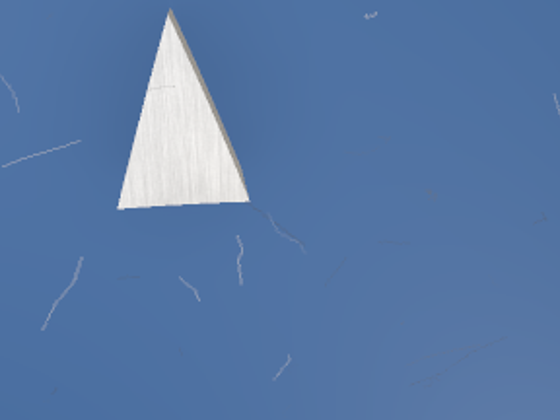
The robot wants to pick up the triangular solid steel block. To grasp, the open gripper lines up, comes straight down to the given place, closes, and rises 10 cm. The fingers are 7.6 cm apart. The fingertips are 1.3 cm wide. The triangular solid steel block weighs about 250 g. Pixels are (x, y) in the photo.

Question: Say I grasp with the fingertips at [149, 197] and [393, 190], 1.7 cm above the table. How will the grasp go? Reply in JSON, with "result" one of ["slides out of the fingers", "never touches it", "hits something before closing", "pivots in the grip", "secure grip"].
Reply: {"result": "hits something before closing"}
